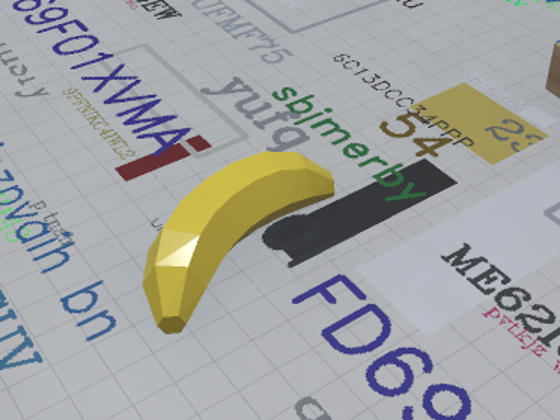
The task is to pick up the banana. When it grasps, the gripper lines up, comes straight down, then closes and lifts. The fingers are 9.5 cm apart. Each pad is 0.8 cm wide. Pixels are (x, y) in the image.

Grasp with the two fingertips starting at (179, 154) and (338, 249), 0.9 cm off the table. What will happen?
It's held firmly, and lifts cleanly.
